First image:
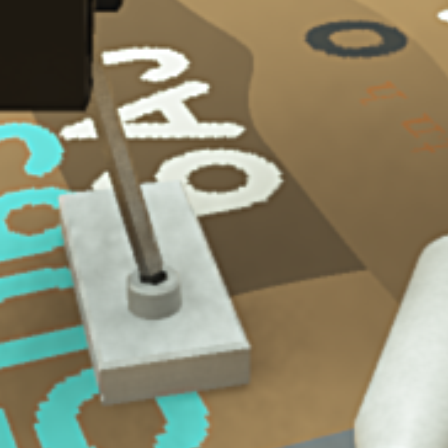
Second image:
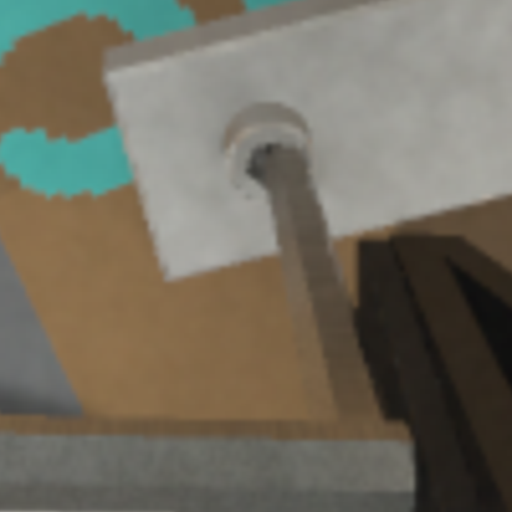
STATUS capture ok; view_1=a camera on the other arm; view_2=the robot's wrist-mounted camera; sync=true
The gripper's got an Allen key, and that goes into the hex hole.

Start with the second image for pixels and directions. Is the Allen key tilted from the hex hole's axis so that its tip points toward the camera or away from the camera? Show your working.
If it were straight, the Allen key would be seen about 25° from end-on
It's seen about 13° from end-on
Its tail end leans 25 - 13 = 12° toward the camera, so its tip points away from the camera
Final answer: Away
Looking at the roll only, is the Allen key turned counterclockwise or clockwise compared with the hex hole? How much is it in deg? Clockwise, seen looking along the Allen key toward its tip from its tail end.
Clockwise, 15°
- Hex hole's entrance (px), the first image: [153, 276]
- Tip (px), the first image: [151, 269]
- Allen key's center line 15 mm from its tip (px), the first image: [121, 169]
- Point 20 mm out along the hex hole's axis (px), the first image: [147, 134]
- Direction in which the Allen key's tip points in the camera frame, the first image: [0.15, 0.76, 0.63]
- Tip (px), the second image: [285, 164]
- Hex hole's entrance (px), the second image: [271, 165]
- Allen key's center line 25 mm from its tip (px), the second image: [310, 261]
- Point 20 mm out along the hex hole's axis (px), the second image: [298, 302]
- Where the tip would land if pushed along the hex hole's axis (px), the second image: [284, 162]
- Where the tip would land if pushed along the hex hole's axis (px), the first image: [151, 272]
